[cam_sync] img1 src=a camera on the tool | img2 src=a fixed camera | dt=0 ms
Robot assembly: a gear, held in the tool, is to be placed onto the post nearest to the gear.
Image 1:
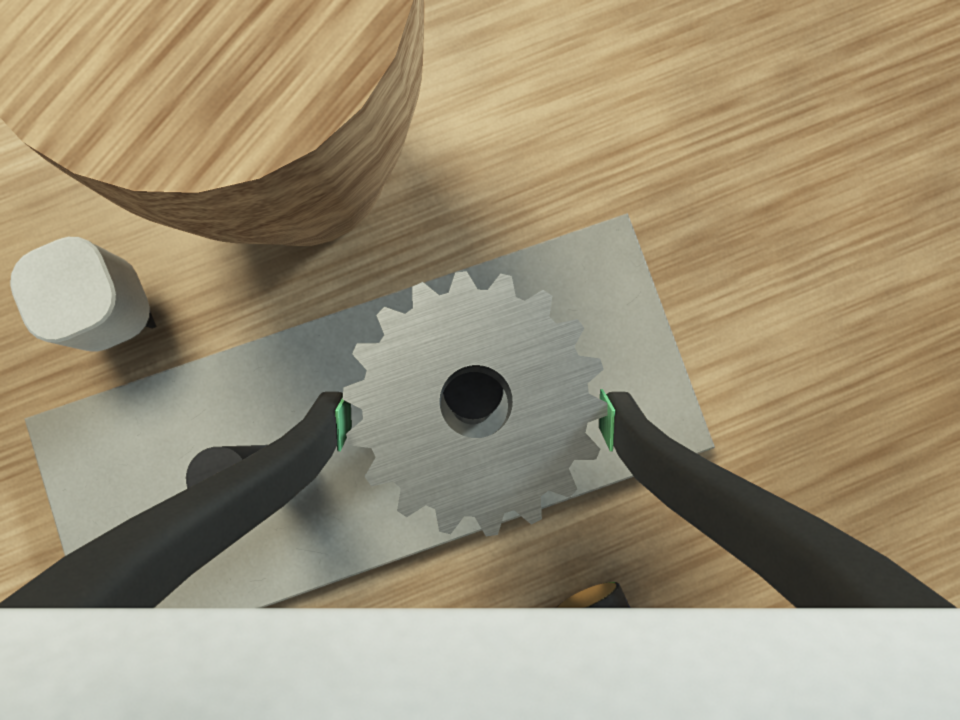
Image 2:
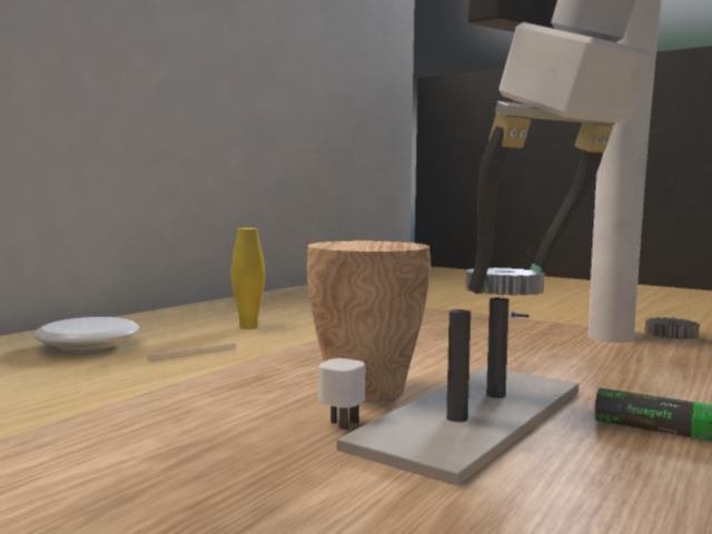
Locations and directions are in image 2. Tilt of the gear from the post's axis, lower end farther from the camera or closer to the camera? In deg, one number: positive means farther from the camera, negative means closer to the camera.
-2

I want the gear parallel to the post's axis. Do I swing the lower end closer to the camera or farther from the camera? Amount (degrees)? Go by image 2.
Farther, 2 degrees

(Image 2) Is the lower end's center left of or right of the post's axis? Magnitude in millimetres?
Right, 3.0 mm

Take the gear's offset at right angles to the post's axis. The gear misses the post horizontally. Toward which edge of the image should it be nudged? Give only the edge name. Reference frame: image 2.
left

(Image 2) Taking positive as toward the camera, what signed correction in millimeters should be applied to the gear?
-2.4 mm
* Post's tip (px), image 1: (473, 388)
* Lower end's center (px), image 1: (474, 405)
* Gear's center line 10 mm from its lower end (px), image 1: (475, 402)
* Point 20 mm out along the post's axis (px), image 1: (473, 382)
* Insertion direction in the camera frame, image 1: [-0.01, 0.09, 1.00]
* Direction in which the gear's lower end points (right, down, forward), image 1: [-0.03, 0.11, 0.99]
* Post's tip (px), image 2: (499, 298)
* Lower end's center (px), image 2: (504, 290)
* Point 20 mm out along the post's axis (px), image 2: (500, 268)
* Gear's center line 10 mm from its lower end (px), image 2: (504, 275)
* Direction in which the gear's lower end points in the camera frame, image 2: [-0.02, 1.00, 0.09]
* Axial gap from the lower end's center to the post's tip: 5.9 mm
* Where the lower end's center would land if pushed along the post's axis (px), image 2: (503, 299)
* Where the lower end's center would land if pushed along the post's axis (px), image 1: (474, 406)

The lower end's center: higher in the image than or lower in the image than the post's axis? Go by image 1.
Lower

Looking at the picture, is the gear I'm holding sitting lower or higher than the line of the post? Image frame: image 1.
lower
